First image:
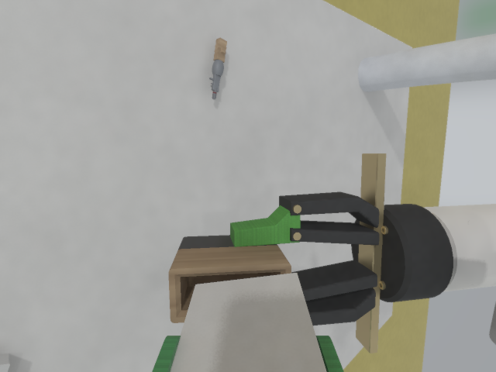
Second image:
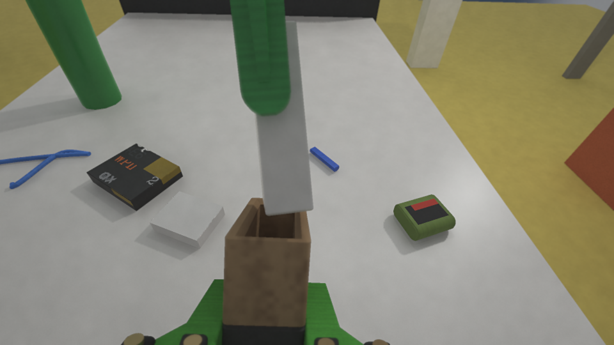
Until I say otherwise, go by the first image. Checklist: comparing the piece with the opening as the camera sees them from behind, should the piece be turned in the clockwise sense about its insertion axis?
Yes
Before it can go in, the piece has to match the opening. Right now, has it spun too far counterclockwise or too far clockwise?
counterclockwise
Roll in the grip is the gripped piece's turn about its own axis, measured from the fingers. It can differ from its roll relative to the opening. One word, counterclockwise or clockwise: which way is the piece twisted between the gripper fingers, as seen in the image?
counterclockwise
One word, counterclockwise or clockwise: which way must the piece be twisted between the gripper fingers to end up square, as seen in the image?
clockwise
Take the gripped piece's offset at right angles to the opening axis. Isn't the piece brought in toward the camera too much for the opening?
Yes
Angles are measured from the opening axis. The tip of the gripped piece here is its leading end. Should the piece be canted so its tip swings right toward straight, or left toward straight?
Left
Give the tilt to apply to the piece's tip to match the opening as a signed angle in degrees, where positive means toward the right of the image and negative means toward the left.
-7°
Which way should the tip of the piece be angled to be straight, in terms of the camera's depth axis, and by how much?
Away from the camera, 8°
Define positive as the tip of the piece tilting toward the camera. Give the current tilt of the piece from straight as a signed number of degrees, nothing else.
8
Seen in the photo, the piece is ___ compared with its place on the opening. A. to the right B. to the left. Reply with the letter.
A
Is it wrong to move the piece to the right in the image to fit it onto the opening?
Yes
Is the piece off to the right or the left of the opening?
It's off to the right.
